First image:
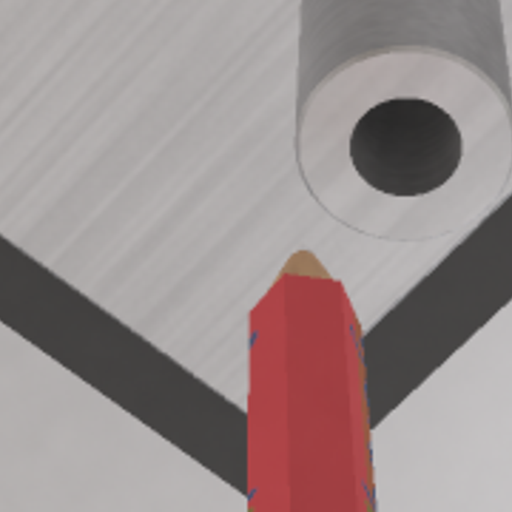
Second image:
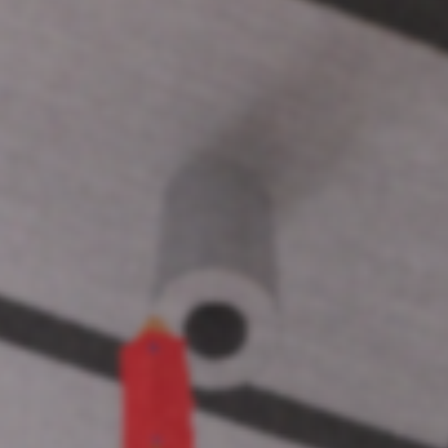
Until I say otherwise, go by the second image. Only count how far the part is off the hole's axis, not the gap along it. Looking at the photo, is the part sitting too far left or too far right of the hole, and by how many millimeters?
Too far left, 8 mm
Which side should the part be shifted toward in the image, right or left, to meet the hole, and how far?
Right, 8 mm
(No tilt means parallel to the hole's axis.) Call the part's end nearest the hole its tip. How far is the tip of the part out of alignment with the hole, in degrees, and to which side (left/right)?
3 degrees, left
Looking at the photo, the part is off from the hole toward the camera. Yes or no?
Yes
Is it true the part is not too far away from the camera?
Yes
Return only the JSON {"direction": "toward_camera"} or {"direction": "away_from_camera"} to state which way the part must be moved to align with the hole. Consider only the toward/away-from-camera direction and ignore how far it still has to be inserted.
{"direction": "away_from_camera"}
